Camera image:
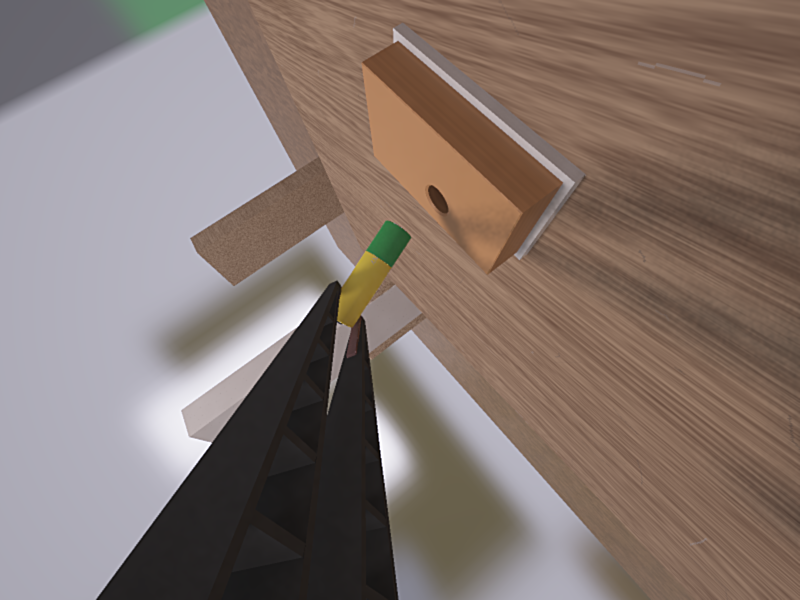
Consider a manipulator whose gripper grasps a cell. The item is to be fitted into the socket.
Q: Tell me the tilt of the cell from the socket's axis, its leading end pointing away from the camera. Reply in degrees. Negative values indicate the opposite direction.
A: -5
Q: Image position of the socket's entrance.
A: [436, 200]
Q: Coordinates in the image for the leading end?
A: [398, 228]
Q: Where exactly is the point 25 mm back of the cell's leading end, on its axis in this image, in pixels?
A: [369, 274]
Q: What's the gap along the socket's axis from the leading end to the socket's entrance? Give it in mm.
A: 23.5 mm
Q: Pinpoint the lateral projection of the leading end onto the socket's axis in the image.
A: [397, 228]
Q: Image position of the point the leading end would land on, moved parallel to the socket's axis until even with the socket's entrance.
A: [438, 201]
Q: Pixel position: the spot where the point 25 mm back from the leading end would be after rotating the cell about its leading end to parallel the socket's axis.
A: [354, 259]
